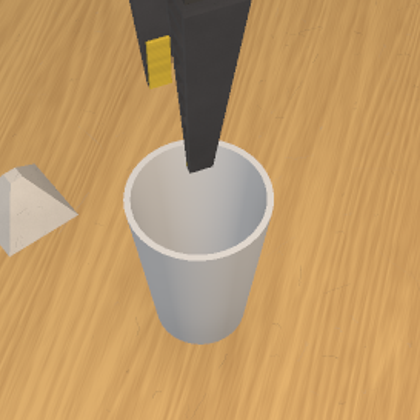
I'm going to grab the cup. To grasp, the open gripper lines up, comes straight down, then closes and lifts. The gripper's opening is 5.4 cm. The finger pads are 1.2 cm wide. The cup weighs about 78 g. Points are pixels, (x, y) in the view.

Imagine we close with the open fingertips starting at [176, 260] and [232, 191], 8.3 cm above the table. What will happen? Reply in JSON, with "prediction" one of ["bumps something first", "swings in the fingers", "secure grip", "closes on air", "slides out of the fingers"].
{"prediction": "bumps something first"}
